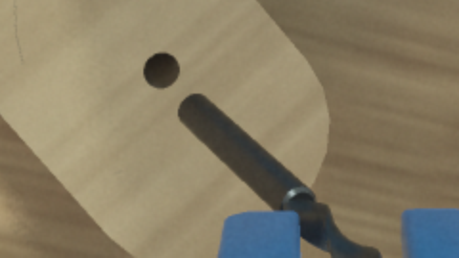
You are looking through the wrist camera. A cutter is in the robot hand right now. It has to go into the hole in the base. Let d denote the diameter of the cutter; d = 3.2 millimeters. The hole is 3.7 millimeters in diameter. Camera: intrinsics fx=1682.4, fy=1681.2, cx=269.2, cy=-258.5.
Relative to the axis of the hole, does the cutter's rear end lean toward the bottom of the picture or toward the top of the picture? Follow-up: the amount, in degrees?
7° down
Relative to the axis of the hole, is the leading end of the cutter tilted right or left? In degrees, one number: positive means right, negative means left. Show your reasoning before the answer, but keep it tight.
Leading end at [192, 109]
30 mm back along its center line: [348, 252]
If it were straight, that would be at [265, 216]
The difference has a component of 86.8 px right
At about 13.19 px/mm, that's 86.8 / 13.19 = 6.6 mm
Its rear end leans asin(6.6 / 30) = 13° that way, so its leading end points left
So: -13
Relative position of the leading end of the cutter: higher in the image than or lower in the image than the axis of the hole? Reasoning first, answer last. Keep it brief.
Leading end at [192, 109], hole at [161, 70]
Gap along the axis ≈ 17.3 mm
Pushed straight in, it lands at [162, 63]
Its miss has a component of 6.6 px toward the top of the picture
Scale that way ≈ 9.84 px/mm
Offset = 6.6 / 9.84 = 0.7 mm
So: Higher
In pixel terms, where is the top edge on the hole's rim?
[161, 52]
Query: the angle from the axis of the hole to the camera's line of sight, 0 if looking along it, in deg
17
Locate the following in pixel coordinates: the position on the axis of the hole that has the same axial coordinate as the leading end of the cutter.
[191, 116]
